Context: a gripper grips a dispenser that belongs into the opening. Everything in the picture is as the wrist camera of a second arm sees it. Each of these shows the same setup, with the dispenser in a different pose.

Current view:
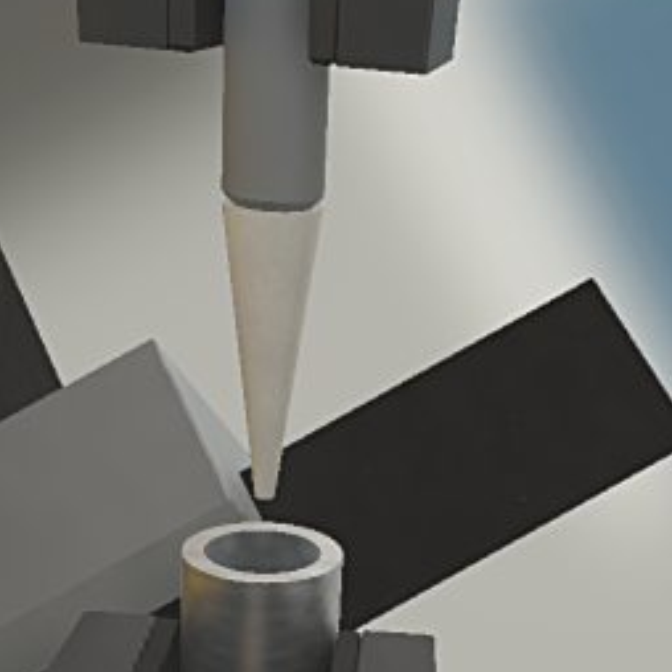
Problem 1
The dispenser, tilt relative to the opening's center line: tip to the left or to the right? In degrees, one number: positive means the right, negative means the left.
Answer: 0

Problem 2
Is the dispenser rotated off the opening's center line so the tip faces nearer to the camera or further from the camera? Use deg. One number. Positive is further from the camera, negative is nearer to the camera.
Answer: 0

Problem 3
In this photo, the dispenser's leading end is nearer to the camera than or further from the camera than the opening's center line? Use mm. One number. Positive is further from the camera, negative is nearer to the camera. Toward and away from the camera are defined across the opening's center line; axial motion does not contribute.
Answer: 0

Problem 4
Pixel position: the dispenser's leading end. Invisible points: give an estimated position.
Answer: x=264, y=495

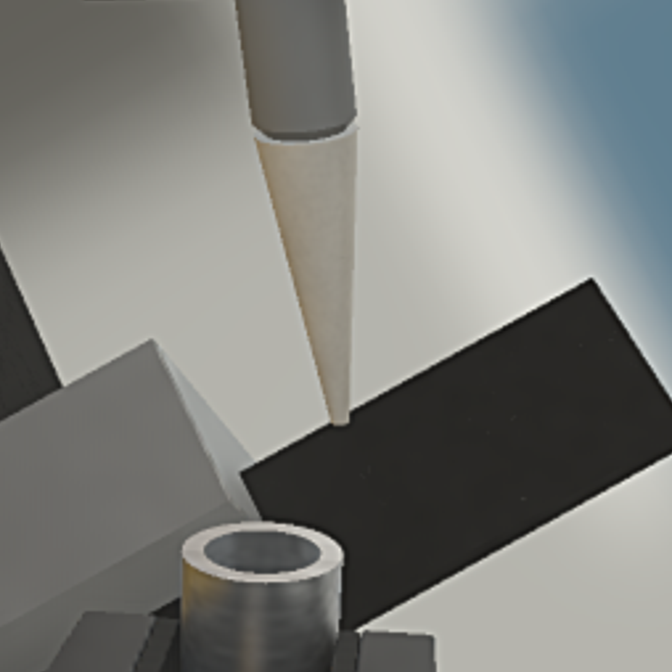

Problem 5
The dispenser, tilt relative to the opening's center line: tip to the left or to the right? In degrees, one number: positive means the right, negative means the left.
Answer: 9

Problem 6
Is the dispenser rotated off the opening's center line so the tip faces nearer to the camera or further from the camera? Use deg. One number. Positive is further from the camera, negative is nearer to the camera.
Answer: 7

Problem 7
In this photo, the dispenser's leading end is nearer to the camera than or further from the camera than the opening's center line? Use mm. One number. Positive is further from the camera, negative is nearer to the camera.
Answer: 1

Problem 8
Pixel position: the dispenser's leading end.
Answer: x=340, y=420

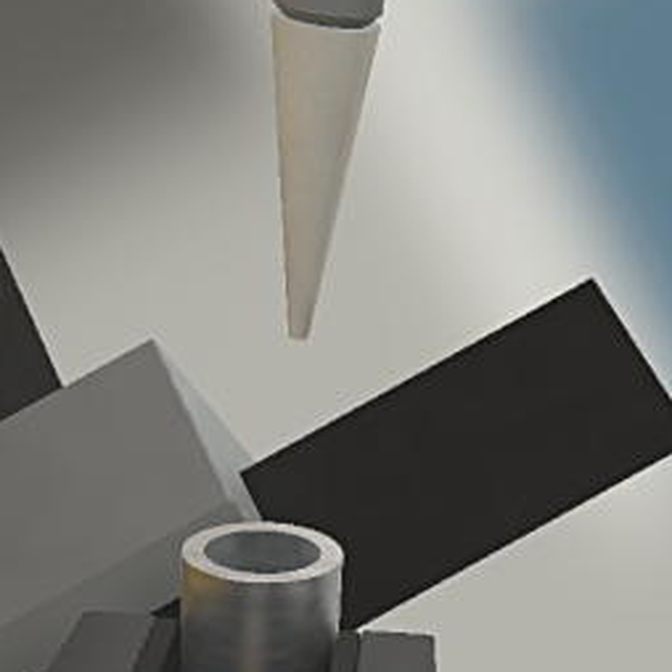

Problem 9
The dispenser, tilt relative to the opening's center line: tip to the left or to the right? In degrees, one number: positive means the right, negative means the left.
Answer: -3

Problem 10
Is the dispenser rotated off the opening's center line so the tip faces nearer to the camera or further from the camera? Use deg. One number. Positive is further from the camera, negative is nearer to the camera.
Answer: 7

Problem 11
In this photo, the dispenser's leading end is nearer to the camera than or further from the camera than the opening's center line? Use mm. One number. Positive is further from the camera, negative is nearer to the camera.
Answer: -3

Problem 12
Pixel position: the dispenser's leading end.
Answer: x=298, y=336

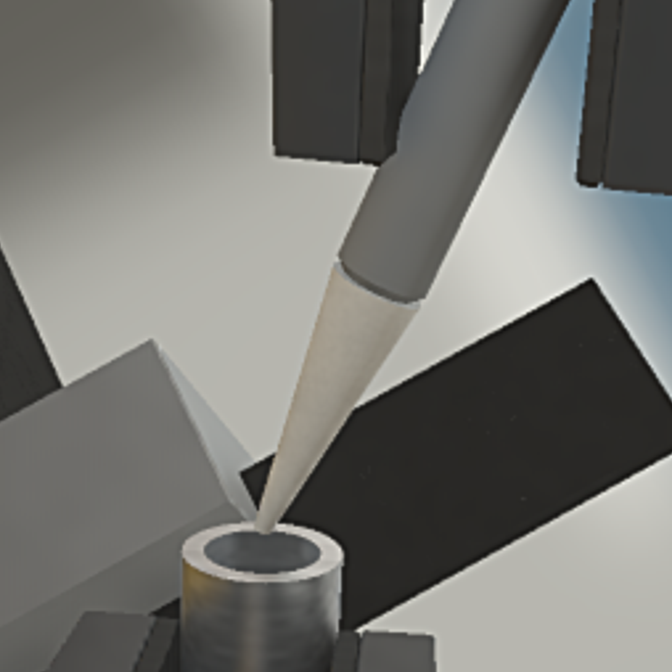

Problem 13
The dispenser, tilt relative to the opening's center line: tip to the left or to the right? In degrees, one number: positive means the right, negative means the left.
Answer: -21

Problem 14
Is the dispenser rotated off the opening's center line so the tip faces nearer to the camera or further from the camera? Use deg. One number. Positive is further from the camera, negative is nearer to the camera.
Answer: 4

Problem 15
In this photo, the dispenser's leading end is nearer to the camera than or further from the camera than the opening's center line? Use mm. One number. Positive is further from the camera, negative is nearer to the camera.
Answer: 4

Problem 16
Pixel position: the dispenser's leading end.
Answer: x=262, y=529

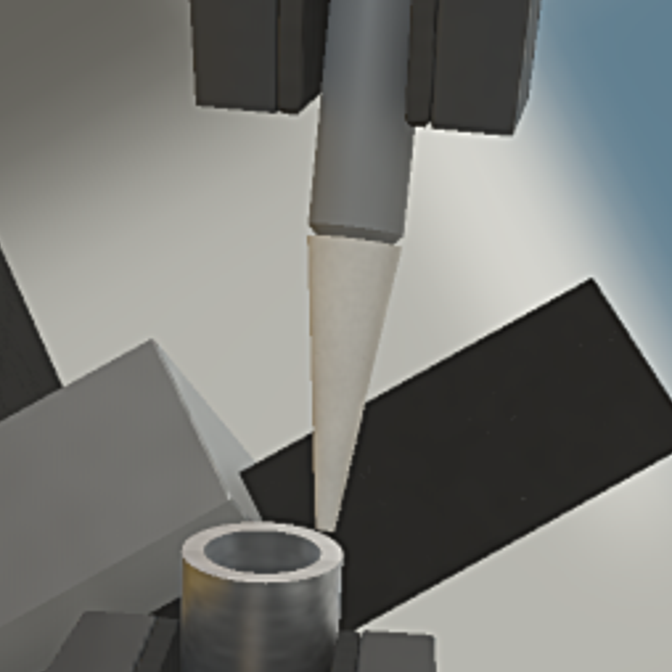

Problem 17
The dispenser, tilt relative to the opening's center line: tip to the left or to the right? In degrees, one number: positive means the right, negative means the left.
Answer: -4

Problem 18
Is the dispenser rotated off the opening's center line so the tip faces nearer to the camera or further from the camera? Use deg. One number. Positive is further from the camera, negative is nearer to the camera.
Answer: -14

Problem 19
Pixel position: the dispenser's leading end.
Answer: x=325, y=529

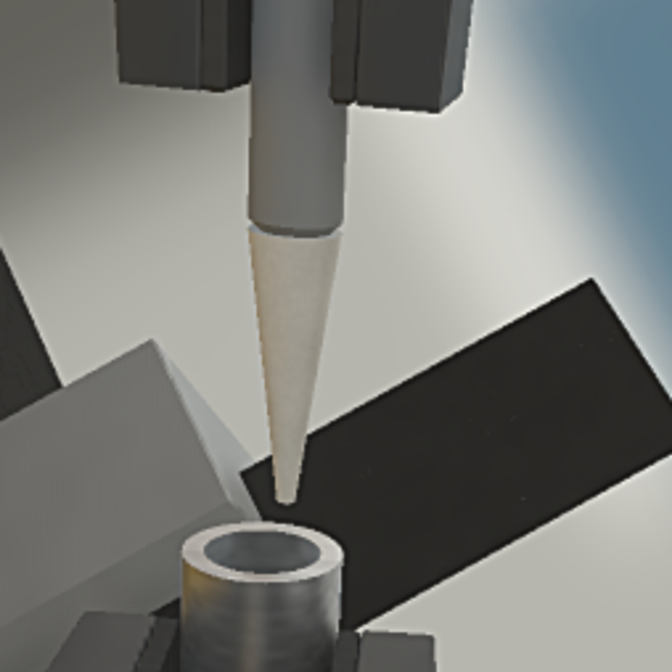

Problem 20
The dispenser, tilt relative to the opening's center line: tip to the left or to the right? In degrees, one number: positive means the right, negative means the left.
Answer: 0

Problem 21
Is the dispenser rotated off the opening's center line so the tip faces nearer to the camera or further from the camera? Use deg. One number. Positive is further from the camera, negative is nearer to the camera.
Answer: 0

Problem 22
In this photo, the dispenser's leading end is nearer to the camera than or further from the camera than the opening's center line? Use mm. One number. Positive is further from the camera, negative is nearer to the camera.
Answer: 9

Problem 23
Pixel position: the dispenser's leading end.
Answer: x=285, y=500

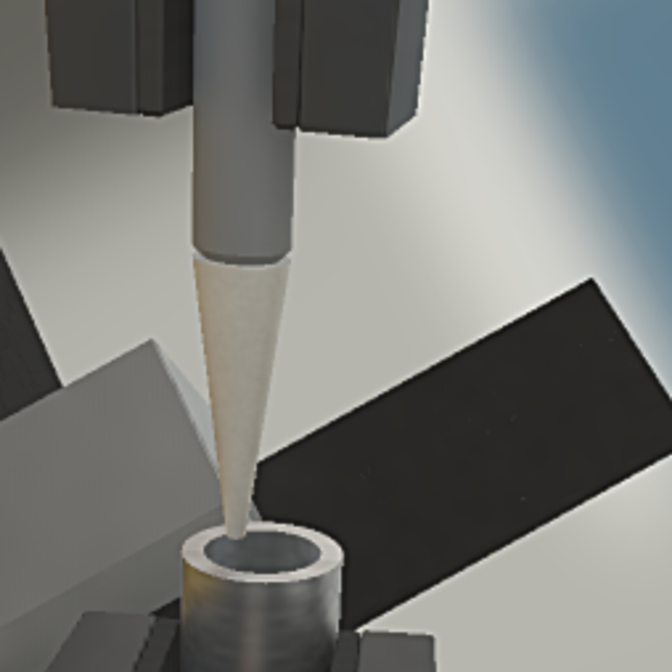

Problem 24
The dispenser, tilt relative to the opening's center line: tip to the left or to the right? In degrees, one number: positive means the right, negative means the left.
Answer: 0

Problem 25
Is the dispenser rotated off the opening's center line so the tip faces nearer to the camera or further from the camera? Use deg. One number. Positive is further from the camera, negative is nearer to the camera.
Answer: 0

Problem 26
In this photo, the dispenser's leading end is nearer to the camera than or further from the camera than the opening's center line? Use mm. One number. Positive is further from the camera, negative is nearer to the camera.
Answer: 3

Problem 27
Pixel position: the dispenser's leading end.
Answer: x=235, y=535

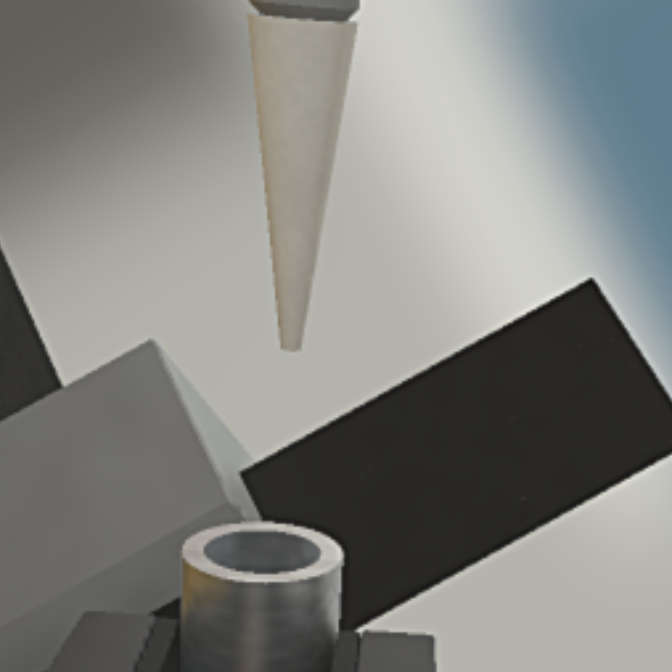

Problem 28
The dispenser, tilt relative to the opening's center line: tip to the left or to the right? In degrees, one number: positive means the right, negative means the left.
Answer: 0

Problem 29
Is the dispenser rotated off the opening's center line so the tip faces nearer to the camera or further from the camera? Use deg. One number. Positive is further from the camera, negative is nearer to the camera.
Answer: -1

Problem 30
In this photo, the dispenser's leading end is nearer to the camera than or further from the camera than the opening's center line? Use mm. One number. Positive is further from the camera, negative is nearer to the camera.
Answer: -6

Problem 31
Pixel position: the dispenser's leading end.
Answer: x=290, y=348
